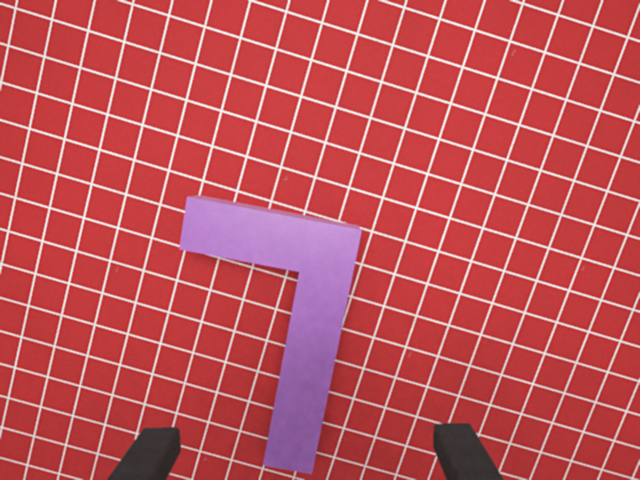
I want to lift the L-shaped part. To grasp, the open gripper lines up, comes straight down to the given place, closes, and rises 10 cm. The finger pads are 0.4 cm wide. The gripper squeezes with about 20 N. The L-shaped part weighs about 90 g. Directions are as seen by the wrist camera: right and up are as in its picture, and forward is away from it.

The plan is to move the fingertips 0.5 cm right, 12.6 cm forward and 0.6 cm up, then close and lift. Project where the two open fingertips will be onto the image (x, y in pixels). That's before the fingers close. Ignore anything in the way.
(264, 323) and (382, 321)

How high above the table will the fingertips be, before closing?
0.5 cm

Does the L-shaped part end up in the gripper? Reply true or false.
true

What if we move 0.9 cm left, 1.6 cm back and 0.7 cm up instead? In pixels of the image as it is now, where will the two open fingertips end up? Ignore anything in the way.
(112, 439) and (407, 435)

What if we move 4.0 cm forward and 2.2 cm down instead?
(218, 452) and (402, 449)

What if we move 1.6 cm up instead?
(181, 373) and (432, 370)

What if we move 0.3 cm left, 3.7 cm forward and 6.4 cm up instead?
(206, 196) and (394, 193)

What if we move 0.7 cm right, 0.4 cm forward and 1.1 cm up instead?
(213, 388) and (455, 385)
